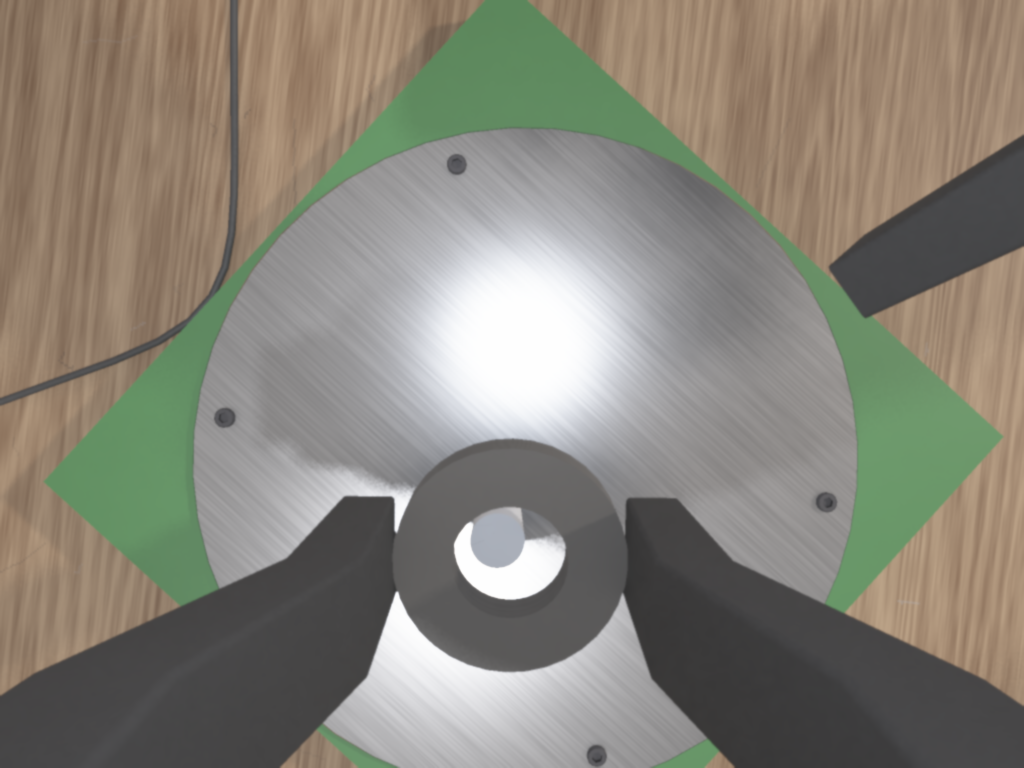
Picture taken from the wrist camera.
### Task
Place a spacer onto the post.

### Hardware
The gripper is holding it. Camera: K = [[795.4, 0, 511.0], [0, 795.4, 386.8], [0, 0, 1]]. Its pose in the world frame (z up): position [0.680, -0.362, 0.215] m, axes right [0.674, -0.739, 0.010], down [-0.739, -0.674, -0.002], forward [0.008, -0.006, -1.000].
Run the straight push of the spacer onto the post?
Not yet. Tilt the spacer's rear end 10° up in the image, pivoting on its leading end. Then slide it straight on.

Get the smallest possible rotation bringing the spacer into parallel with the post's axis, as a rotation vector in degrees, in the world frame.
[-6, 8, 0]

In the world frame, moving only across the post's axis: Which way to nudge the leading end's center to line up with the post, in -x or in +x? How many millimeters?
-x, 1.6 mm

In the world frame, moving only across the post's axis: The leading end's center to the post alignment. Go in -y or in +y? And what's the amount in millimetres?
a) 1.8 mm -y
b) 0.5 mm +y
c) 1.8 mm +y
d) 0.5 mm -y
c

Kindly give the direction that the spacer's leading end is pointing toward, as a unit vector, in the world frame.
[0.13, 0.10, -0.99]
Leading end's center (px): x=510, y=546
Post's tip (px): x=497, y=541
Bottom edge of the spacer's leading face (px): x=510, y=650
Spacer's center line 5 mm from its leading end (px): x=510, y=556
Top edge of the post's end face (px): x=497, y=513
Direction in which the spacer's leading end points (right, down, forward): [0.00, -0.16, 0.99]
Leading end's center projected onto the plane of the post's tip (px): x=510, y=540
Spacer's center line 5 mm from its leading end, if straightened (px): x=510, y=552
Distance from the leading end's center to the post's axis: 2.4 mm
